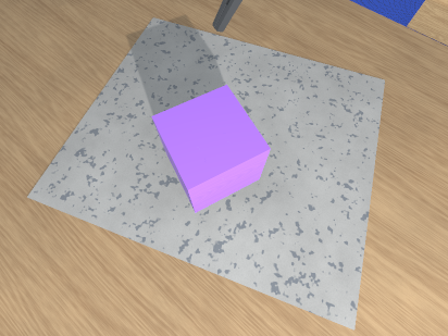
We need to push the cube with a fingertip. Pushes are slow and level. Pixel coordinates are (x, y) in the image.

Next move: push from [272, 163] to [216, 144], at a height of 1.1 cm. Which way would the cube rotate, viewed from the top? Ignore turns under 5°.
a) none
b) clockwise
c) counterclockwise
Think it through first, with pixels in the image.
In the image, it goes mostly left.
The center of mass is at [210, 150]. Projected to the push's height, it's at [211, 160].
The push's line passes above the center of mass.
Pushing left, above the center of mass, turns it counterclockwise.
Answer: c
